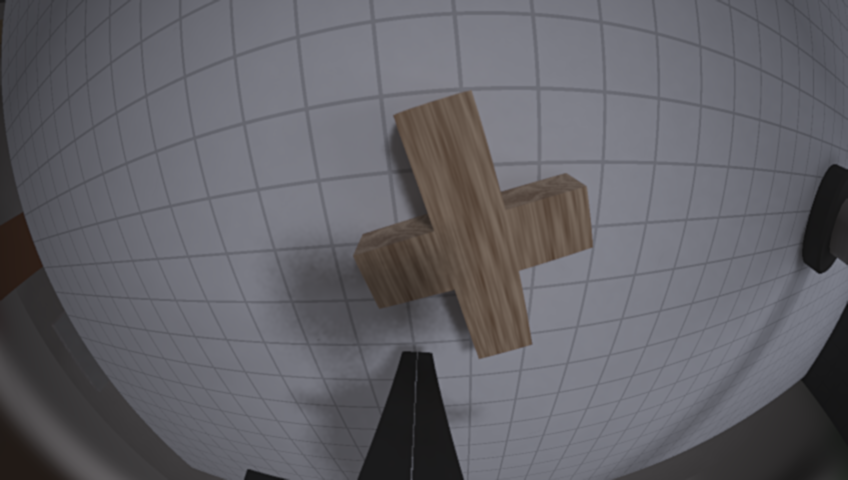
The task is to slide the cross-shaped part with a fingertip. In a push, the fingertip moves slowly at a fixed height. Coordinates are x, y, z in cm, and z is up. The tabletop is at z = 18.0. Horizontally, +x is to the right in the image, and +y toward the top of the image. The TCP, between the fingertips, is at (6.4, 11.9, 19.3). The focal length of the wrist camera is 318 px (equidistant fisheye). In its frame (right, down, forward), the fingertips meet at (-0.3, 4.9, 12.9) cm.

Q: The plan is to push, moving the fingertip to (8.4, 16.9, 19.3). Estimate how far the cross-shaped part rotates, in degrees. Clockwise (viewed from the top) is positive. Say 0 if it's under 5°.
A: 0

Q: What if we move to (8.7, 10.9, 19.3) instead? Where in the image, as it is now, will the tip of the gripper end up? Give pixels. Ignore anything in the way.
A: (467, 370)
